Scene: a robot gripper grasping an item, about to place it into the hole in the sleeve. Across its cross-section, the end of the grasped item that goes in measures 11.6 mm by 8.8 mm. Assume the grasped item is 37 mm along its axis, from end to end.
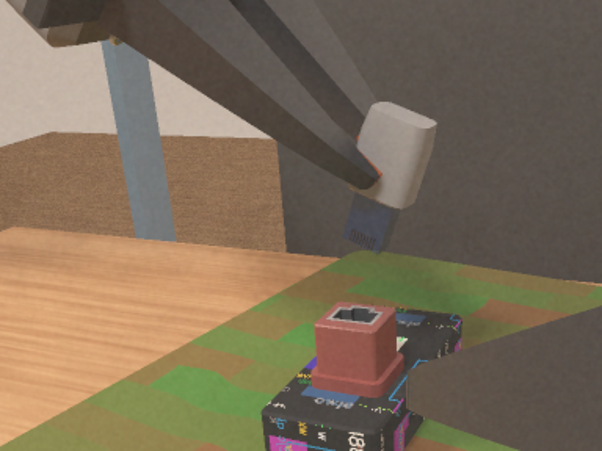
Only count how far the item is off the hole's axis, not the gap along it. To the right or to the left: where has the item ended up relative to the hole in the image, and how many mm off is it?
To the right, 4 mm

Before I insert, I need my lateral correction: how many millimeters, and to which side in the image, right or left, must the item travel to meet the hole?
4 mm, left

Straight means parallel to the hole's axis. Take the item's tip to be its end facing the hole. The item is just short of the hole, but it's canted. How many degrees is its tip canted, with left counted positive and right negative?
+18°

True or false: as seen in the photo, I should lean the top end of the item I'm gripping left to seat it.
True

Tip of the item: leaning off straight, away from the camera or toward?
Away

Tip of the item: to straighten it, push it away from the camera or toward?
Toward

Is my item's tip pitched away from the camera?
Yes.
